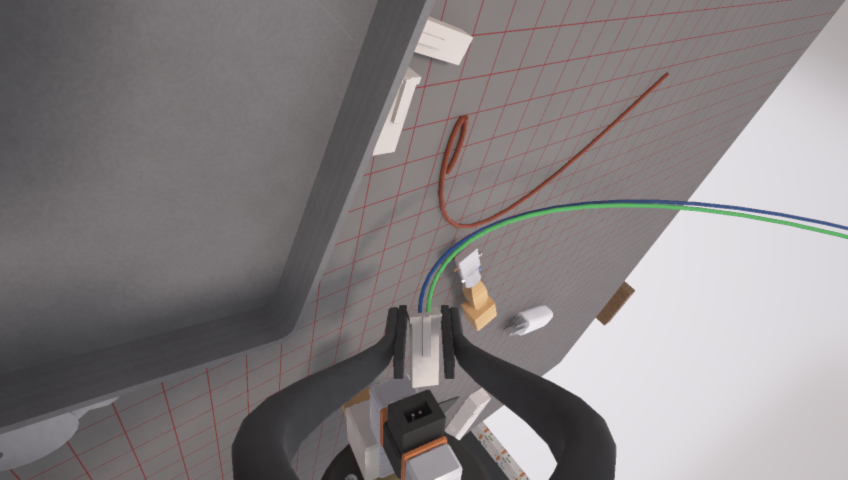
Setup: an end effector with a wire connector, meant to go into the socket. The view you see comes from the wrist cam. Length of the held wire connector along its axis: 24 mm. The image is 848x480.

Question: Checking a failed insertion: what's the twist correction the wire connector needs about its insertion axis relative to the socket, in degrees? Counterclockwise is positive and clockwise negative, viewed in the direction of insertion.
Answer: 15.3°

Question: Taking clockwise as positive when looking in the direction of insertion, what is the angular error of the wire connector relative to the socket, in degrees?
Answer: 15.3°

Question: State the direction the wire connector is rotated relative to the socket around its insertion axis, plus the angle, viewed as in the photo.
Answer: clockwise, 15.3°

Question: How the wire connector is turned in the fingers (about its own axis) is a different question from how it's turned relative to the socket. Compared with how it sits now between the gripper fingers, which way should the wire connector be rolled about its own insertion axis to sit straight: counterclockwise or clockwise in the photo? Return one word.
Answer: clockwise

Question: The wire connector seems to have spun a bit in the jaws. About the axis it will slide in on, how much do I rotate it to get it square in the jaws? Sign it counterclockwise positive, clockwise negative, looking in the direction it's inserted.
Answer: -11.9°

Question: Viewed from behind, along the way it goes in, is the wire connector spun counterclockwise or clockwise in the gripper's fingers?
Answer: counterclockwise

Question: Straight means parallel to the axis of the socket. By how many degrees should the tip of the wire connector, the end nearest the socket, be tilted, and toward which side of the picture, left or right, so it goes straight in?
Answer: 4.0° to the left

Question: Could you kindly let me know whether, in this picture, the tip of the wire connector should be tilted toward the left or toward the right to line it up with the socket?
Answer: The tip should be tilted toward the left.

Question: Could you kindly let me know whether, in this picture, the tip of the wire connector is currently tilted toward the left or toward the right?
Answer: The tip is tilted toward the right.

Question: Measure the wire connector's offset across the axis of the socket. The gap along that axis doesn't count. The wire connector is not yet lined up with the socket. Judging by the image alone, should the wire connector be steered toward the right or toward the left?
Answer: Toward the left

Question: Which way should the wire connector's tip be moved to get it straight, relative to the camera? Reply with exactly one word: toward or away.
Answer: away

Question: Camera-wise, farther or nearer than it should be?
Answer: Farther
